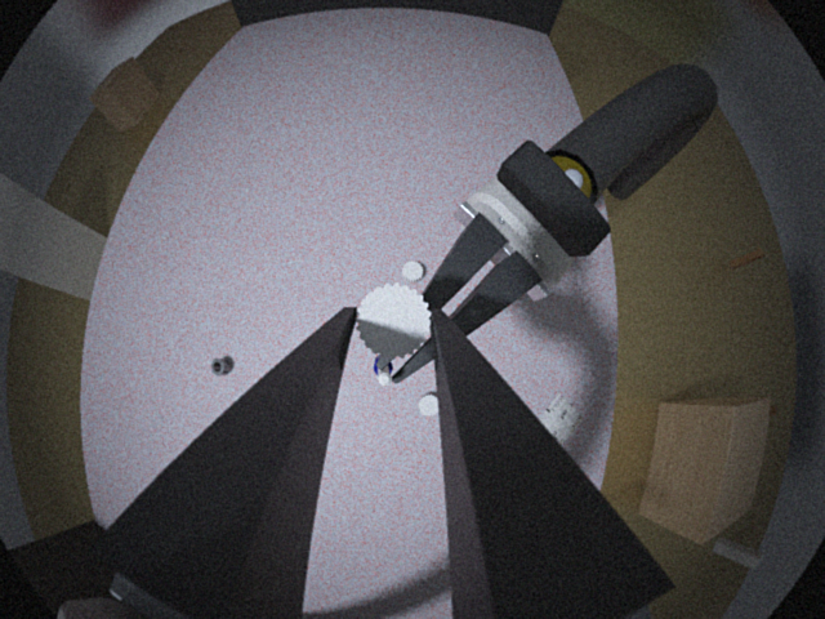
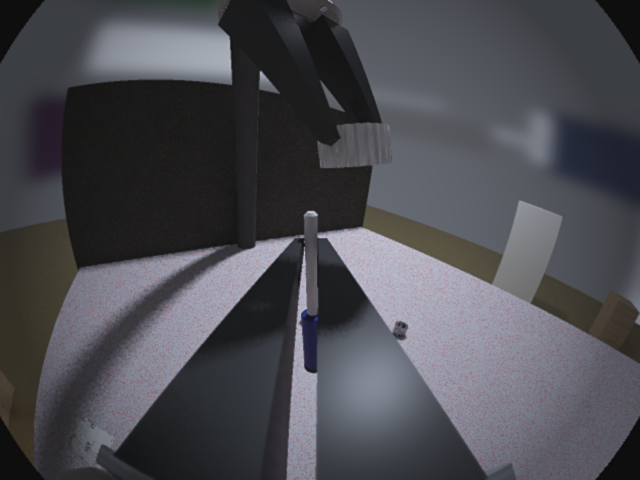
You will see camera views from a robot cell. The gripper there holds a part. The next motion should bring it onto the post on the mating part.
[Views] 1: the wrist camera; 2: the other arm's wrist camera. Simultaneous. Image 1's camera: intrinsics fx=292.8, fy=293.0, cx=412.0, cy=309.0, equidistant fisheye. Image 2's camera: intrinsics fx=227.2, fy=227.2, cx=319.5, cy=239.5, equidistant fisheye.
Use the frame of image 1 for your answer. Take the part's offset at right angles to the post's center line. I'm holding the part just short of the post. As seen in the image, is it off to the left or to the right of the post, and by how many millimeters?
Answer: To the right, 1.3 mm
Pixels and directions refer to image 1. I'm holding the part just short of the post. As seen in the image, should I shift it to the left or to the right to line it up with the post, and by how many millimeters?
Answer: To the left, 1.3 mm
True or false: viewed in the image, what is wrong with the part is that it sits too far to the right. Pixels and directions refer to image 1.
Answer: True
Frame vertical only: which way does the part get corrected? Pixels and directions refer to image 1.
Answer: Toward the bottom
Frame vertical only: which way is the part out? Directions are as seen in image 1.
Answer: Toward the top
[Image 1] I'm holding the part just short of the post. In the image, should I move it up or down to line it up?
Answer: down
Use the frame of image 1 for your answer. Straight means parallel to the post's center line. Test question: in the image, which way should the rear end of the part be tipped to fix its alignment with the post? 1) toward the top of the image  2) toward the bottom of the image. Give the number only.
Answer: 1
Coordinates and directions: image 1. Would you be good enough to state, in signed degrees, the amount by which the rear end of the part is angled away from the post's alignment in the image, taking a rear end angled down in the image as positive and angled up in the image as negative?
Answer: +3°
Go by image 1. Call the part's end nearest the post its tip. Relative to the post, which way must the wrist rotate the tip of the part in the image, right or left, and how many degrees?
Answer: Right, 6 degrees
